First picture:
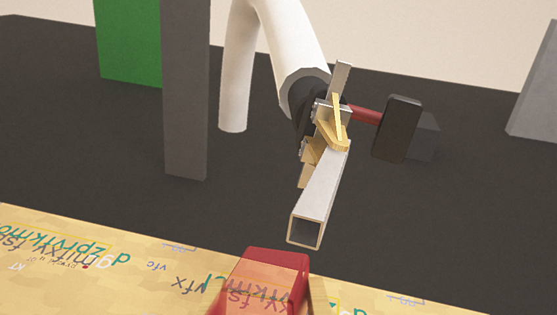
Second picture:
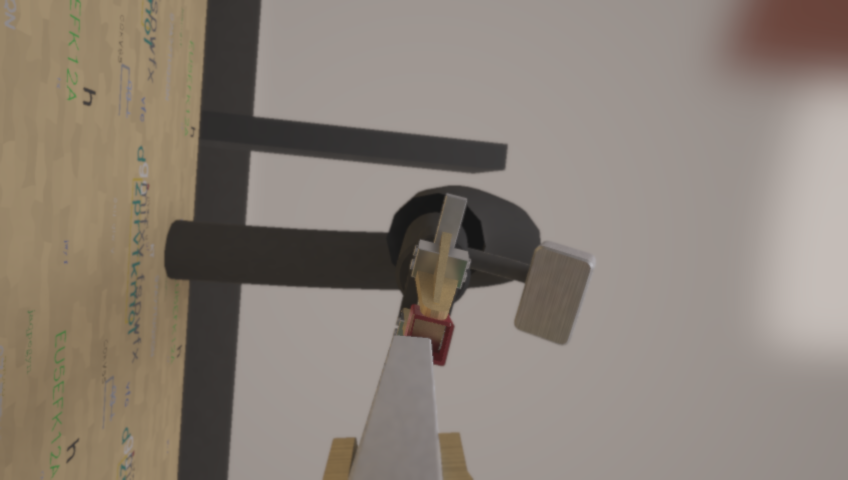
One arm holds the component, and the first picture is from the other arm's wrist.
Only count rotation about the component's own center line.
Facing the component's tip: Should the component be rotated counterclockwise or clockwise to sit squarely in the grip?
Clockwise

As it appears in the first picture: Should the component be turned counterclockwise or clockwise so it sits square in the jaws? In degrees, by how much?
Clockwise, 7.3 degrees

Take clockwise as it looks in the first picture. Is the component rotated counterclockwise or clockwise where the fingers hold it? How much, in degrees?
Counterclockwise, 7.3 degrees
